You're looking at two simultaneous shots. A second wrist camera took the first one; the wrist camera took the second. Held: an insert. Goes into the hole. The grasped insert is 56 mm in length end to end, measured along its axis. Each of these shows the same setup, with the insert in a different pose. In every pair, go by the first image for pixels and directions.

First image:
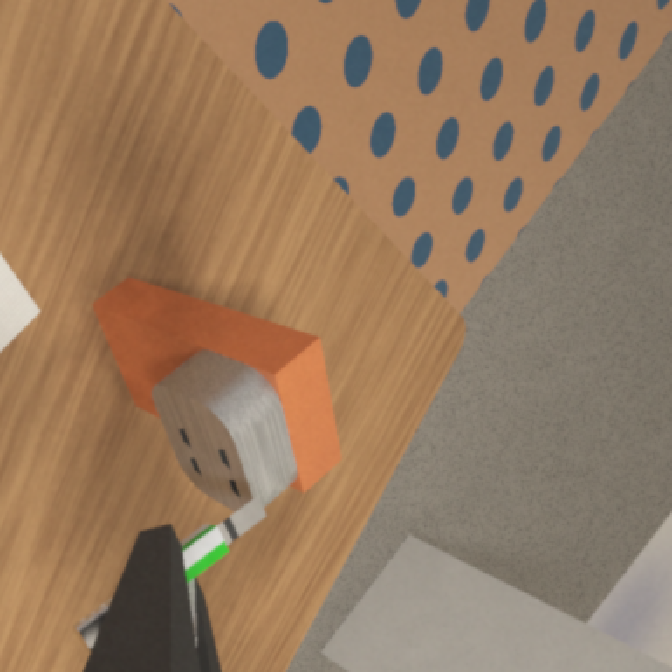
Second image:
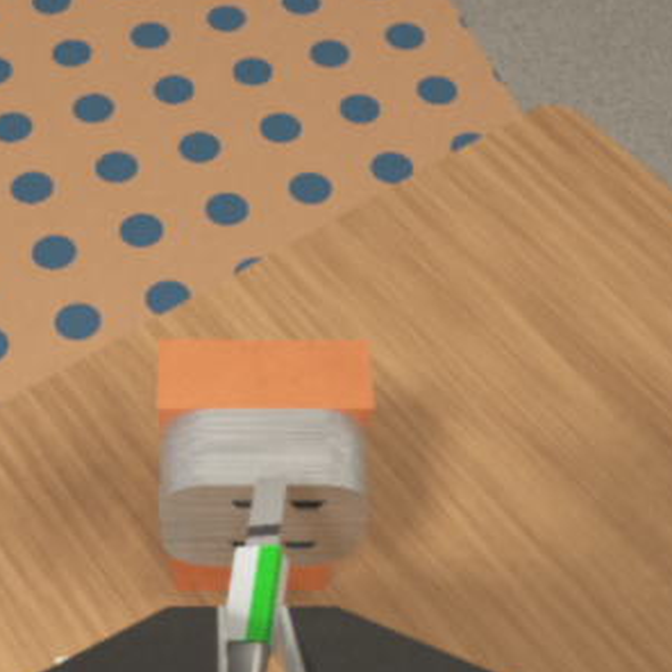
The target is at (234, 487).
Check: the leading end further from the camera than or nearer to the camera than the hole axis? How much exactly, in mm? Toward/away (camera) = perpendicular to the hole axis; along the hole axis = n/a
nearer, 17.7 mm
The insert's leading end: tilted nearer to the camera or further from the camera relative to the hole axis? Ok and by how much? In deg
further, 8°
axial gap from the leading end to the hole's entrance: 5.1 mm

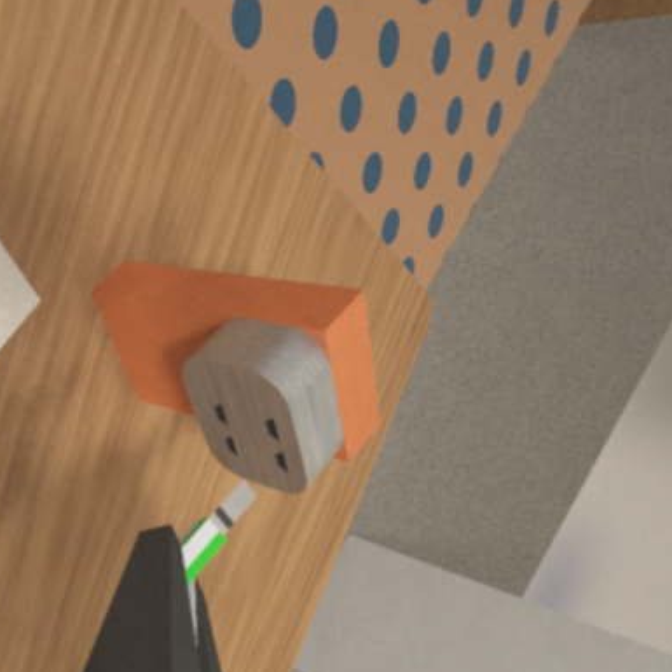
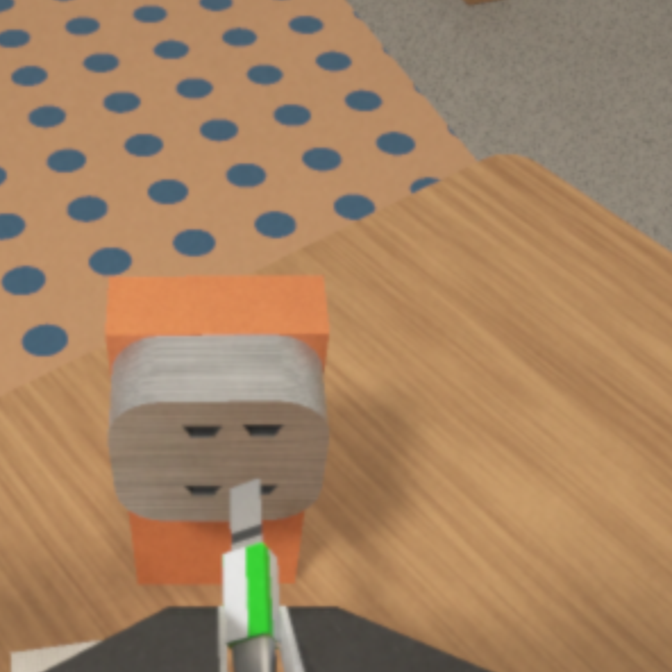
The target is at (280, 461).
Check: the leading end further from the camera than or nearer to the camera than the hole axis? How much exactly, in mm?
nearer, 2.9 mm
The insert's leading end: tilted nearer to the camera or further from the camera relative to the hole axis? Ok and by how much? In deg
0°
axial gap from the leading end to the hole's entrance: 13.2 mm
